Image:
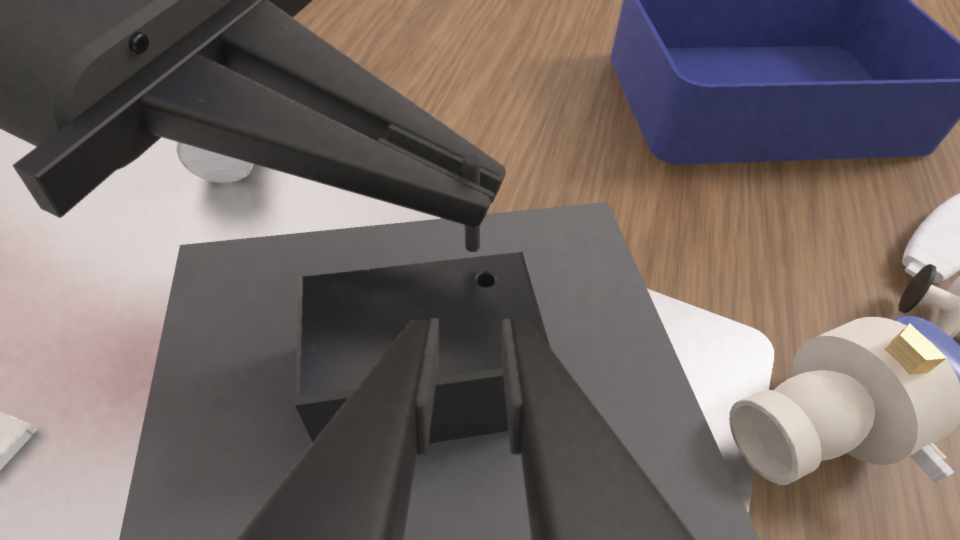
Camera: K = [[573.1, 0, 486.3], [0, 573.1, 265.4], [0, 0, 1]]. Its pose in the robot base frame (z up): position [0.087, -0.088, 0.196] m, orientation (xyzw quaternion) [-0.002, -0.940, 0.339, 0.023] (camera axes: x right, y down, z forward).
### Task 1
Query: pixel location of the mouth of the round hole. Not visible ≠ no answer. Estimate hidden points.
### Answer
(485, 279)
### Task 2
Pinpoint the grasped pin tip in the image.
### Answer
(472, 247)
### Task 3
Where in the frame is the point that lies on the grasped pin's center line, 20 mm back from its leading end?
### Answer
(472, 203)
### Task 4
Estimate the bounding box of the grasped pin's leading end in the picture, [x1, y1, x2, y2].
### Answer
[467, 243, 478, 251]
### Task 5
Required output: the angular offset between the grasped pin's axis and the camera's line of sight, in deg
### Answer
38
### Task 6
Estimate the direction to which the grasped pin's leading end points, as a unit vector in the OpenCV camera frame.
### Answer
[-0.01, 0.59, 0.81]
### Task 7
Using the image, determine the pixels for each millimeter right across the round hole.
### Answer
3.2
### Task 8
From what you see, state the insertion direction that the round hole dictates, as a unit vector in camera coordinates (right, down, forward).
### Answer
[-0.04, 0.64, 0.77]
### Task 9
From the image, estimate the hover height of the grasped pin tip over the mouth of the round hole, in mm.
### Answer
6.7
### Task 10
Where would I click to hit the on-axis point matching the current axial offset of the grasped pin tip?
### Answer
(486, 265)
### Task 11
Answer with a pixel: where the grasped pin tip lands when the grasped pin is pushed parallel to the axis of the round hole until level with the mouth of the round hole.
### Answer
(472, 261)
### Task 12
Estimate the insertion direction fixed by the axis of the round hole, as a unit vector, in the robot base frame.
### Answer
[0.00, 0.00, -1.00]
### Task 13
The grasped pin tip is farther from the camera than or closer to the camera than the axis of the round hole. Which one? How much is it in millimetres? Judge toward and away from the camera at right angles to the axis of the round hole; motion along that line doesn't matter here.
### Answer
6.9 mm farther
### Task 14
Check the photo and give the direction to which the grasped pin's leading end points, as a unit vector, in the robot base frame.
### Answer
[-0.03, -0.06, -1.00]
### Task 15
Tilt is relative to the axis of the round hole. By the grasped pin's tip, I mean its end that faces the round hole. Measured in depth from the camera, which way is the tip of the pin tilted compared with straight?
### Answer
Away from the camera
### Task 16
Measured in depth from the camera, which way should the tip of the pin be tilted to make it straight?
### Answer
Toward the camera
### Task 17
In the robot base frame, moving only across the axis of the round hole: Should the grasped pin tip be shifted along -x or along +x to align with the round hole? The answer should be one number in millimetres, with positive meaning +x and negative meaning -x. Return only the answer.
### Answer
-4.2
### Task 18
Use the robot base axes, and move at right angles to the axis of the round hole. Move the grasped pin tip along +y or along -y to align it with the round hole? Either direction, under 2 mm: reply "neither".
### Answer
+y
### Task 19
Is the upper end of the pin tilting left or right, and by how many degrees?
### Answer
Left, 2 degrees
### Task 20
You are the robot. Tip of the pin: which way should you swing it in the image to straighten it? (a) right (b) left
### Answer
b
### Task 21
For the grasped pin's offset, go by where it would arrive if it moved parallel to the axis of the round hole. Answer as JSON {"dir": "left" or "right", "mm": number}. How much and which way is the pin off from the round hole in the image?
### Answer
{"dir": "left", "mm": 4.6}
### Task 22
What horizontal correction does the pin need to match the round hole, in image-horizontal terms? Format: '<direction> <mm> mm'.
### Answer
right 4.6 mm
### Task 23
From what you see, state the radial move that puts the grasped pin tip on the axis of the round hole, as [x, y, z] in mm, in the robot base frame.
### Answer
[-4.2, 7.1, 0.0]
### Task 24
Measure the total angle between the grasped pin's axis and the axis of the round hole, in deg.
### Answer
4
